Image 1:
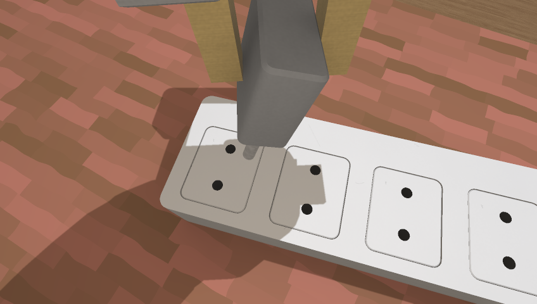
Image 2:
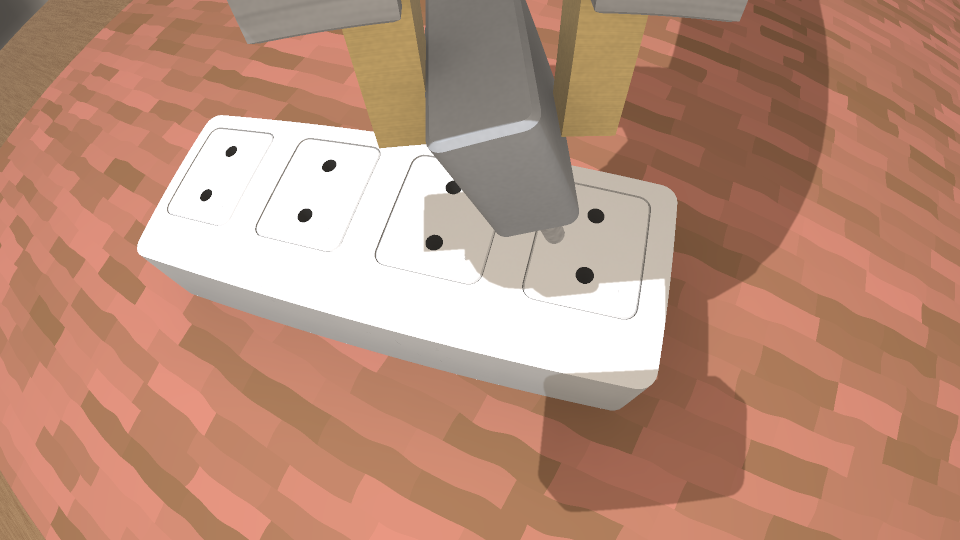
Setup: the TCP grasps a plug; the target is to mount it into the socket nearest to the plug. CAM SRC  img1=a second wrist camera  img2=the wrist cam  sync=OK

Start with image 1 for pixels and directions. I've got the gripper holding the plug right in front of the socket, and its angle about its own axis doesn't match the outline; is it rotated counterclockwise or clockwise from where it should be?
It's rotated 18° counterclockwise from where it should be.

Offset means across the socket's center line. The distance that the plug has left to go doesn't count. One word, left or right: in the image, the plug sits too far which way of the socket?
right

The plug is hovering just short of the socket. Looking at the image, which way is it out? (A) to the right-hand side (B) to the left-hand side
A

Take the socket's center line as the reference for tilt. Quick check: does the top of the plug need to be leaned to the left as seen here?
Yes.

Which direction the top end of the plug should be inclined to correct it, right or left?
It should be inclined to the left.

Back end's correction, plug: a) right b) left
b
